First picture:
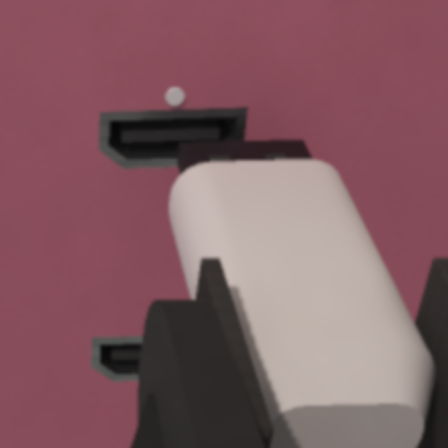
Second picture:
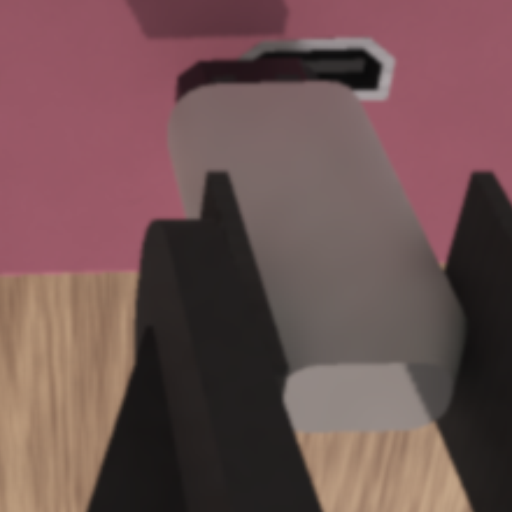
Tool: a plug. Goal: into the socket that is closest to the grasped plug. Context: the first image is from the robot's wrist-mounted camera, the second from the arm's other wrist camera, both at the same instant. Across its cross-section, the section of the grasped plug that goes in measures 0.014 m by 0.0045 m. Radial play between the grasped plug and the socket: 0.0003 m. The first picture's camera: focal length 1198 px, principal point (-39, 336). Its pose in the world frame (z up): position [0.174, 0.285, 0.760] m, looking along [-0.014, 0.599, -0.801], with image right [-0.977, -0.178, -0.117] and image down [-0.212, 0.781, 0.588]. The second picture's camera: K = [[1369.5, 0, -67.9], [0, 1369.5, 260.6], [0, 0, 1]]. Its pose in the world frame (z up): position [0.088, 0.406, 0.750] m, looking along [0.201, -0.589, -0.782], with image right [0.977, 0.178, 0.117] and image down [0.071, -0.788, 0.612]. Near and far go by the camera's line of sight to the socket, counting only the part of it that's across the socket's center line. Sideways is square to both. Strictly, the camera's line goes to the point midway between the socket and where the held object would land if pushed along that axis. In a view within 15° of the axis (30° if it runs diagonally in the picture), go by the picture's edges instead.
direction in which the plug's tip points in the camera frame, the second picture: [0.00, -0.60, 0.80]
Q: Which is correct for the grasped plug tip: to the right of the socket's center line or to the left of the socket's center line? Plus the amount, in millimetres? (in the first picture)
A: right, 6.3 mm
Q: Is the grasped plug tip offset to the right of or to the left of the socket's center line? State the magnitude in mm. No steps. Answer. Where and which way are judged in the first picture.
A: right, 6.3 mm
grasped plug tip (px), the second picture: (245, 77)
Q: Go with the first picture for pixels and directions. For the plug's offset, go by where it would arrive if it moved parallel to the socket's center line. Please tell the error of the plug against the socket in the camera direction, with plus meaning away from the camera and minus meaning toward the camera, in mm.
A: +3.8 mm
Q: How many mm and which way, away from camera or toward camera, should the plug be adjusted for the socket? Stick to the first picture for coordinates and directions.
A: 3.8 mm toward the camera.
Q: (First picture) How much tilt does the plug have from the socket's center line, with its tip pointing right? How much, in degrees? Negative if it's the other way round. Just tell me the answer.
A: 0
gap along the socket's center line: 2.8 mm
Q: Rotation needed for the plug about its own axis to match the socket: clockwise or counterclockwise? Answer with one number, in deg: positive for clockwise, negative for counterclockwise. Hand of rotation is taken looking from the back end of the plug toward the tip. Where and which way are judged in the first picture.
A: 0
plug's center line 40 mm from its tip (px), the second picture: (339, 333)
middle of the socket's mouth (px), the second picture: (310, 71)
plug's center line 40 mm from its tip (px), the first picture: (322, 378)
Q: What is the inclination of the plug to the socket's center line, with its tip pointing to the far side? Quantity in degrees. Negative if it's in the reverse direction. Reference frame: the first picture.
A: -1
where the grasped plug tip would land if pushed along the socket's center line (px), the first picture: (233, 145)
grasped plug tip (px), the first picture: (238, 157)
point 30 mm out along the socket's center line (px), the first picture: (215, 281)
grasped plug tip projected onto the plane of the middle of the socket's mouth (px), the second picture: (240, 63)
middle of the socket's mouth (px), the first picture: (171, 138)
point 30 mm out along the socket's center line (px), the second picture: (386, 249)
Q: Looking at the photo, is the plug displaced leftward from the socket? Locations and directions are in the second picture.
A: Yes
